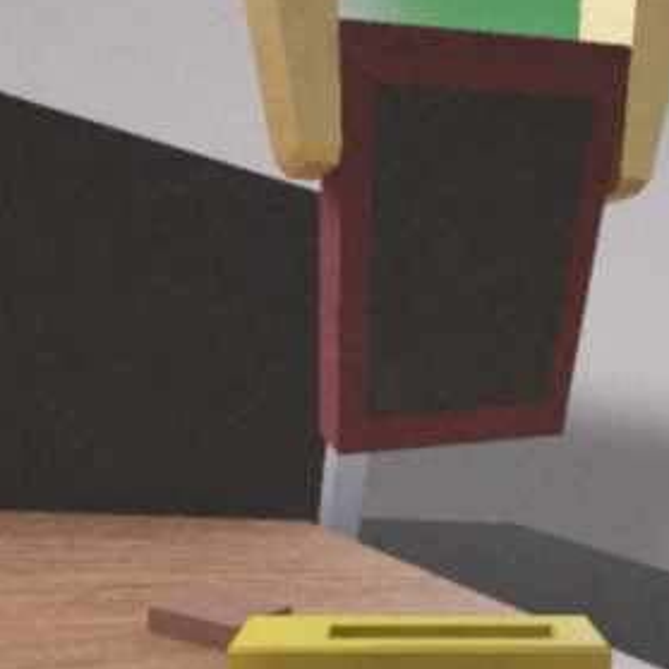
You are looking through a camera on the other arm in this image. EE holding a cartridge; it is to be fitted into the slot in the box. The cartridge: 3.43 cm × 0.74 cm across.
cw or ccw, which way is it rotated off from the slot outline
ccw
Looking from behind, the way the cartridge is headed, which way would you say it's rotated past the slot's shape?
Counterclockwise.
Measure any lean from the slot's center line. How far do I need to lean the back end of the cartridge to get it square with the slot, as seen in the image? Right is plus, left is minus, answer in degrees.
-4.5°
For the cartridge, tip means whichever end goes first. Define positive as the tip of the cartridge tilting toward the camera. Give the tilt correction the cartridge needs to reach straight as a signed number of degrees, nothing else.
18.3
